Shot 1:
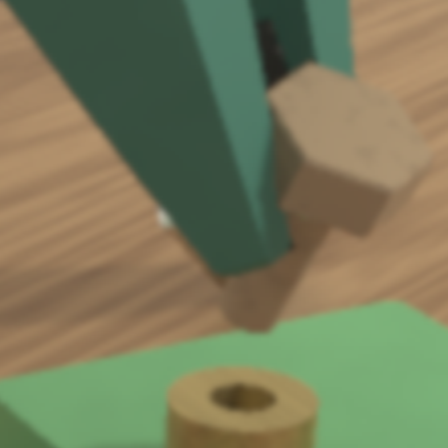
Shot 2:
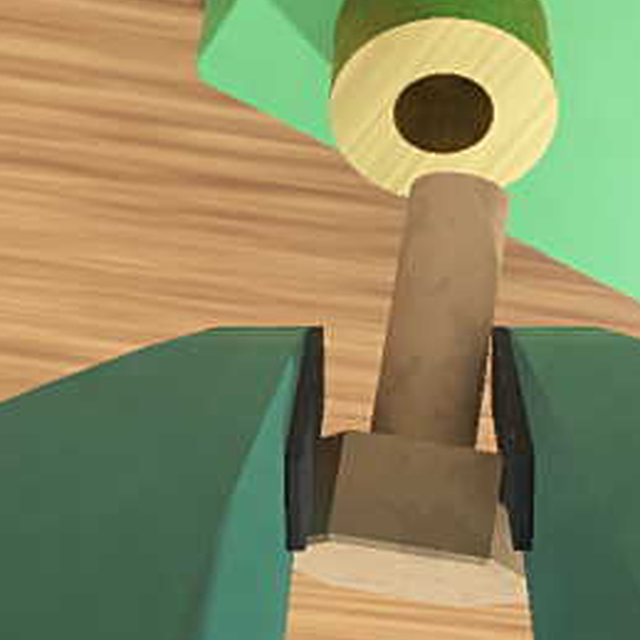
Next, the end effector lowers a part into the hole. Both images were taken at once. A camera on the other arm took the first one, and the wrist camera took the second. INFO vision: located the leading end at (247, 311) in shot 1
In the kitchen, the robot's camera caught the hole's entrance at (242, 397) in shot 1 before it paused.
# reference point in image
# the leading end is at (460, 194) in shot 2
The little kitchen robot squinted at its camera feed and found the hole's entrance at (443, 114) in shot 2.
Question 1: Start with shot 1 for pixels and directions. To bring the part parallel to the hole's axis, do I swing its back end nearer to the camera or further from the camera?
further
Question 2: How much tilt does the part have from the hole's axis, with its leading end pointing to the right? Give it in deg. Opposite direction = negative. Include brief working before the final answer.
Leading end at (247, 311)
30 mm back along its center line: (341, 142)
If it were straight, that would be at (264, 91)
The difference has a component of 79.8 px to the right
At about 7.96 px/mm, that's 79.8 / 7.96 = 10.0 mm
Its back end leans asin(10.0 / 30) = 19° that way, so its leading end points to the left
Final answer: -19
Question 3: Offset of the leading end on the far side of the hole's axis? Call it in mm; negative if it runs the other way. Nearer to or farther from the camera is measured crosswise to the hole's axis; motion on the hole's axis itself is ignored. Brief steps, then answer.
Shot 1: leading end at (247, 311), hole at (242, 397)
Shot 2: leading end at (460, 194), hole at (443, 114)
Let g be the gap along the axis, d the offset away from shot 1's camera, and s the offset to the right in shot 1
s ≈ -0.2 mm
In shot 1 it looks 11.7 mm out along the axis: 0.91 g + 0.42 d = 11.7
In shot 2 it looks 1.2 mm across the axis (right is positive): 0.94 d + 0.34 s = 1.2
Solving: g = 12.2 mm, d = 1.3 mm
Final answer: 1.3
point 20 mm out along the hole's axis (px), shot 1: (253, 260)
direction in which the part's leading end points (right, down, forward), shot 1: [-0.32, 0.57, 0.76]
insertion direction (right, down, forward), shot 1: [-0.02, 0.84, 0.54]
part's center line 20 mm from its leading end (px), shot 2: (426, 417)
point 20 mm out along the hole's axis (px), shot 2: (448, 261)
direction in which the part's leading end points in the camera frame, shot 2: [0.15, -0.91, 0.38]
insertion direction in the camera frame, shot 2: [-0.01, -0.67, 0.74]
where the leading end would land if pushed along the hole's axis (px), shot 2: (456, 108)
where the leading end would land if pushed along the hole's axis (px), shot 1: (241, 393)
